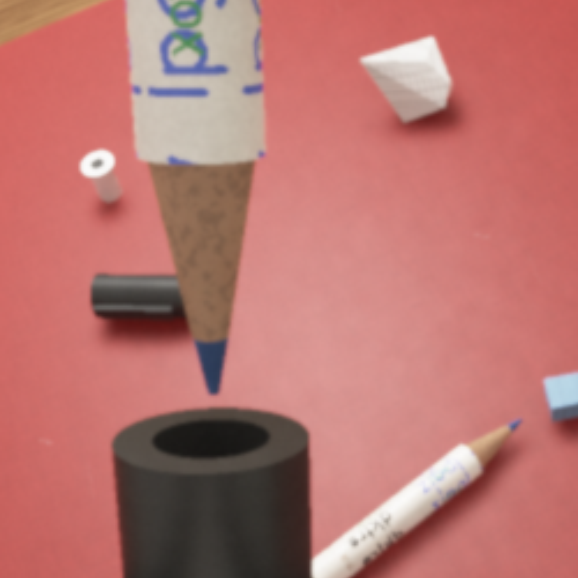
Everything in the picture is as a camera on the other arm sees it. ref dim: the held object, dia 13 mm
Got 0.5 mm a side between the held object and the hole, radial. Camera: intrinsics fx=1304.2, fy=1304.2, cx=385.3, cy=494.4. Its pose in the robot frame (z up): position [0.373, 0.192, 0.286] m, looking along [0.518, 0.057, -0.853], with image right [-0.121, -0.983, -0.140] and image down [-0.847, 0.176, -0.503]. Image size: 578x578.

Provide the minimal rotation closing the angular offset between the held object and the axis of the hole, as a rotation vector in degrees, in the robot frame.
[0, 0, 0]
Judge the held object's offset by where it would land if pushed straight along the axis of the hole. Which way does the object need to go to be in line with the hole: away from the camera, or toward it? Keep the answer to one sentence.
It needs to go away from the camera.
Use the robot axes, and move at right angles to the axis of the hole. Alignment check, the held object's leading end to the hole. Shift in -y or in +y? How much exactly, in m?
+y, 0.0020 m
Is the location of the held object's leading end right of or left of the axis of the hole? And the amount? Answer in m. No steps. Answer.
right, 0.0005 m
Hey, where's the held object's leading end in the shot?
[213, 393]
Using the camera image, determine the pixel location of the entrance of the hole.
[211, 438]
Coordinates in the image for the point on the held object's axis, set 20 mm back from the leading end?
[204, 207]
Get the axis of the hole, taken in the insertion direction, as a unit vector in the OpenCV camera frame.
[0.00, 0.93, 0.38]
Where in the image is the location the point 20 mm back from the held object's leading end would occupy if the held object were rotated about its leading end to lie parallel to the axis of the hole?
[204, 207]
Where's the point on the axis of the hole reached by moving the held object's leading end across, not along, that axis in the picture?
[207, 362]
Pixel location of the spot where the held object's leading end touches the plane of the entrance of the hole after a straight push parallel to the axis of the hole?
[217, 474]
